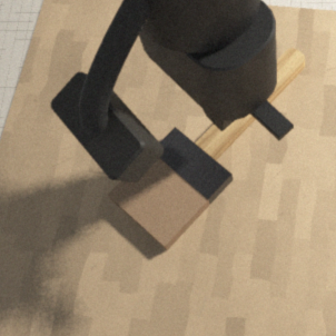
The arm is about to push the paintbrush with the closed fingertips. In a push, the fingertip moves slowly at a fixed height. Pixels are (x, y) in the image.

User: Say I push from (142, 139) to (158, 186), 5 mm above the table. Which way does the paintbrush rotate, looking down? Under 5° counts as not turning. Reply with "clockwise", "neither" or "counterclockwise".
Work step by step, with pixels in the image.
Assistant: In the image, it goes mostly down.
The center of mass is at (202, 155).
The push's line passes left of the center of mass.
Pushing down, left of the center of mass, turns it counterclockwise.
Answer: counterclockwise
